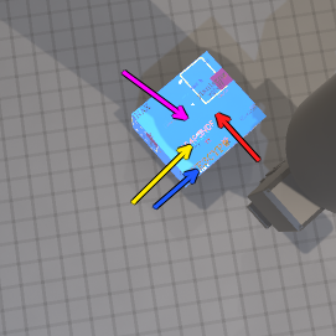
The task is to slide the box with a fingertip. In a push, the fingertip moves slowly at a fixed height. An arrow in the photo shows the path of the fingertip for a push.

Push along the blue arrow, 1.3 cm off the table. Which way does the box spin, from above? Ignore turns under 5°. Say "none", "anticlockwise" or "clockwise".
anticlockwise
